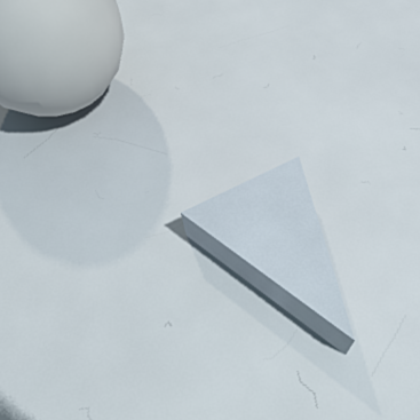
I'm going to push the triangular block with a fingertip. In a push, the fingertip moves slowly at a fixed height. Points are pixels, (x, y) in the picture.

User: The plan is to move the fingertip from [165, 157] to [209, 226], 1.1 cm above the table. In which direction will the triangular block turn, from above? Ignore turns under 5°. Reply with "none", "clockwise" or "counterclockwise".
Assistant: counterclockwise

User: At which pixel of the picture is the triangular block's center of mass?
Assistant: [274, 241]
